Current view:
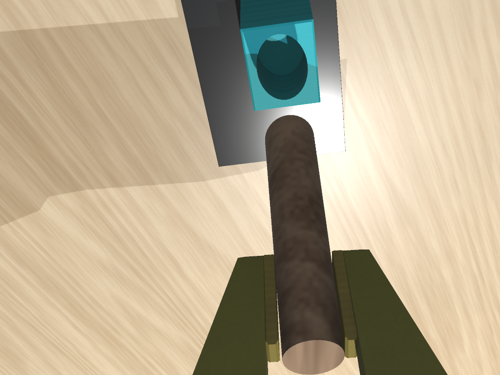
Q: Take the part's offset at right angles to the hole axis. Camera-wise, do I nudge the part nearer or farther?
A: nearer

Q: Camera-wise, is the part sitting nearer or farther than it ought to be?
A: farther

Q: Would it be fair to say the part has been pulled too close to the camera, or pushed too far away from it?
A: pushed

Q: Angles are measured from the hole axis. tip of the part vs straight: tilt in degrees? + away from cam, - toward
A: -14°

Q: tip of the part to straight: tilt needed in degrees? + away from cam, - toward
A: +14°

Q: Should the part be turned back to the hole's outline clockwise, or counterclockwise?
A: counterclockwise

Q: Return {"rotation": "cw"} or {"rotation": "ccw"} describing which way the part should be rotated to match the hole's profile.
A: {"rotation": "ccw"}
